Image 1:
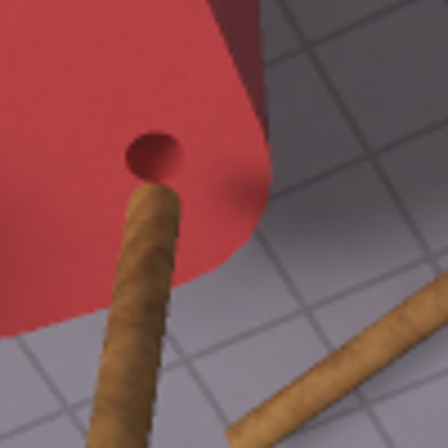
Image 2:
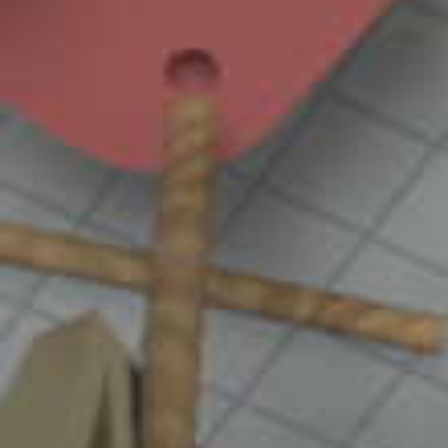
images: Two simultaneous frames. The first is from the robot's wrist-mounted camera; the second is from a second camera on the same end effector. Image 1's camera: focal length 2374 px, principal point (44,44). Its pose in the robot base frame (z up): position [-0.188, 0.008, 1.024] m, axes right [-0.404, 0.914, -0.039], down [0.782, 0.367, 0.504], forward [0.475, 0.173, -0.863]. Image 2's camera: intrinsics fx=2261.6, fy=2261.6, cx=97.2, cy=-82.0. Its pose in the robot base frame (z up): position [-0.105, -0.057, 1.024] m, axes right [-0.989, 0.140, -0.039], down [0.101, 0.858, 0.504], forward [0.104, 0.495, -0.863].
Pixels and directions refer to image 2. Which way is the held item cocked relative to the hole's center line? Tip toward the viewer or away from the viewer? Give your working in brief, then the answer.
Tip at (191,117)
30 mm back along its center line: (173,329)
If it were straight, that would be at (189,355)
The difference has a component of 24.6 px toward the viewer
At about 10.51 px/mm, that's 24.6 / 10.51 = 2.3 mm
Its rear end leans asin(2.3 / 30) = 4° that way, so its tip points away from the viewer
Answer: away
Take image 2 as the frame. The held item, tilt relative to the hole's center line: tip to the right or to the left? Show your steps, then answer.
Tip at (191,117)
30 mm back along its center line: (173,329)
If it were straight, that would be at (189,355)
The difference has a component of 16.3 px to the left
At about 13.68 px/mm, that's 16.3 / 13.68 = 1.2 mm
Its rear end leans asin(1.2 / 30) = 2° that way, so its tip points to the right
Answer: right
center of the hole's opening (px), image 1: (155,157)
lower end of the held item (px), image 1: (155,205)
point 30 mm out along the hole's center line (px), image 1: (155,386)
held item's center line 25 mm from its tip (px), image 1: (124,401)
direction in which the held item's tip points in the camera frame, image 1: [0.13, -0.50, 0.86]
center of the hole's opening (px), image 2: (192,72)
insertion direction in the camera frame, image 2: [0.04, -0.50, 0.86]
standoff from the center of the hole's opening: 6.9 mm
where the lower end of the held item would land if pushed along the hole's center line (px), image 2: (191,72)
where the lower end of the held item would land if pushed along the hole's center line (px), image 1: (155,158)
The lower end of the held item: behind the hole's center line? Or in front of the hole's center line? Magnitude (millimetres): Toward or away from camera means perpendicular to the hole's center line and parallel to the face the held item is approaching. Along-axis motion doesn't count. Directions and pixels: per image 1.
0.0 mm
